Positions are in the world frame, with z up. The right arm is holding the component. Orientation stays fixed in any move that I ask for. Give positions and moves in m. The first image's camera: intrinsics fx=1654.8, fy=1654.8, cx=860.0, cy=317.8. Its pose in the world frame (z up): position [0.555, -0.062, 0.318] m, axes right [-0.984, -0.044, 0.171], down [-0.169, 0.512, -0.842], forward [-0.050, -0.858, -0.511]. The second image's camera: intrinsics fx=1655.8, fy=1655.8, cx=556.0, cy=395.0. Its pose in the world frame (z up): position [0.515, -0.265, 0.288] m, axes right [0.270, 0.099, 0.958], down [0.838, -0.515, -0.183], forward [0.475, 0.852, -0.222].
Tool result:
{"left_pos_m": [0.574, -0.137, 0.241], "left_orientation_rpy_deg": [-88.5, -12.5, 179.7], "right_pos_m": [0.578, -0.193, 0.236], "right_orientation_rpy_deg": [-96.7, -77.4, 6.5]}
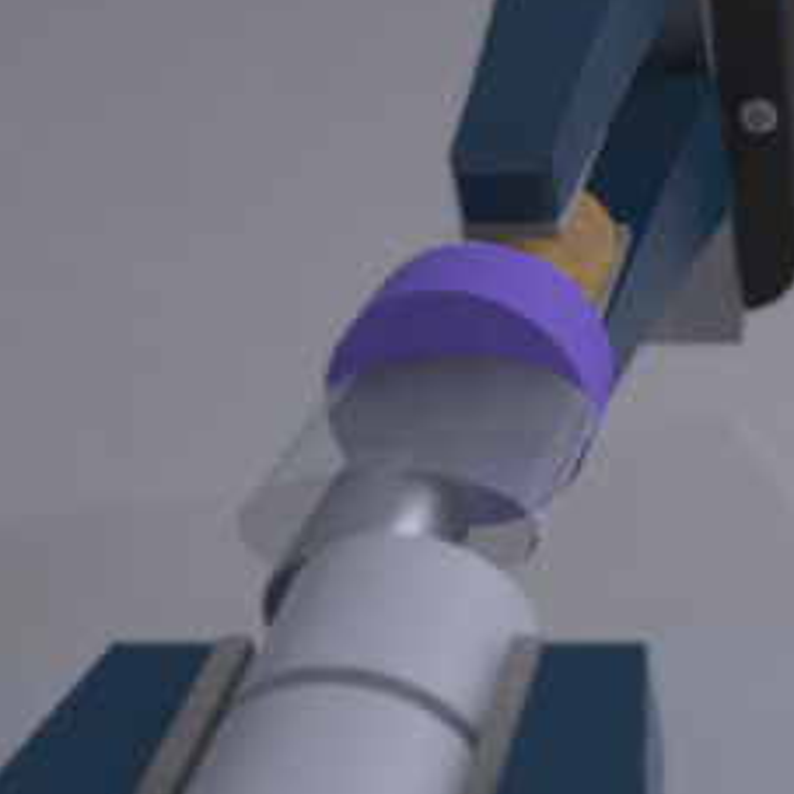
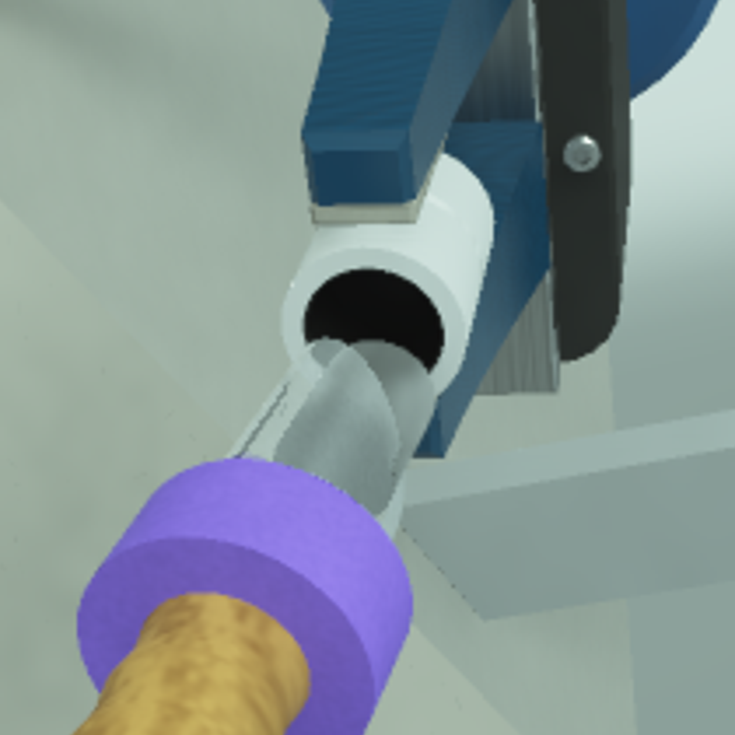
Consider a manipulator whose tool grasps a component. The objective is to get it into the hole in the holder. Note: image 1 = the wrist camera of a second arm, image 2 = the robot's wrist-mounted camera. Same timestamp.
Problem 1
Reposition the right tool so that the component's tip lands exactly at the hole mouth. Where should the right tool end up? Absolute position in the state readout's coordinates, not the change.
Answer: [0.573, -0.192, 0.237]
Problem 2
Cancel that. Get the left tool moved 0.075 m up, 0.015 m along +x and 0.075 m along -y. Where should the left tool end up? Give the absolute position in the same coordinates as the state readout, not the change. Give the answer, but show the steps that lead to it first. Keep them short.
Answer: Now at [0.574, -0.137, 0.241]
Move by [0.015, -0.075, 0.075]
x: 0.574 + 0.015 = 0.589
y: -0.137 - 0.075 = -0.212
z: 0.241 + 0.075 = 0.316
Answer: [0.589, -0.212, 0.316]
